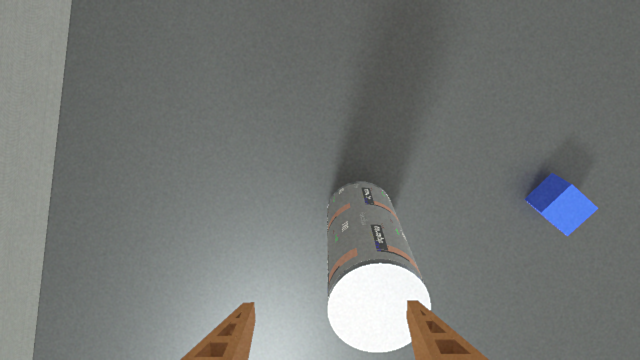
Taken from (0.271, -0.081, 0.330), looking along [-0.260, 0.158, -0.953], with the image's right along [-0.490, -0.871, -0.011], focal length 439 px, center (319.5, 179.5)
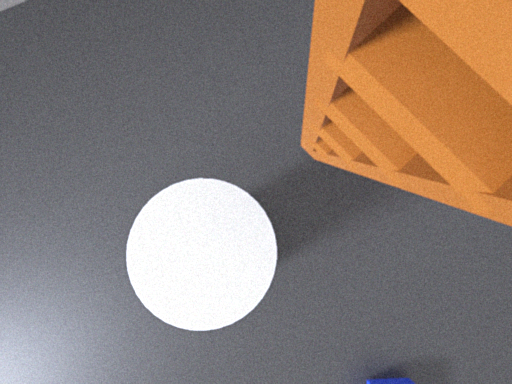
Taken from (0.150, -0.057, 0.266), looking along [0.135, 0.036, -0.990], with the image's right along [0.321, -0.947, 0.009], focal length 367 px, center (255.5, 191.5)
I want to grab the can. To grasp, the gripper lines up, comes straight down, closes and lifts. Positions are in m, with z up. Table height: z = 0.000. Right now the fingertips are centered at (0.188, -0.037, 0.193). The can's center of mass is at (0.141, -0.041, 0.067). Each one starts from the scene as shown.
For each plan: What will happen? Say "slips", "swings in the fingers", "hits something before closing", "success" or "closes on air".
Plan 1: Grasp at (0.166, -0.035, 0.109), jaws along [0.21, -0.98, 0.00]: slips
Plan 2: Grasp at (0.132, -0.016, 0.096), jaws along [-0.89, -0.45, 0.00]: slips
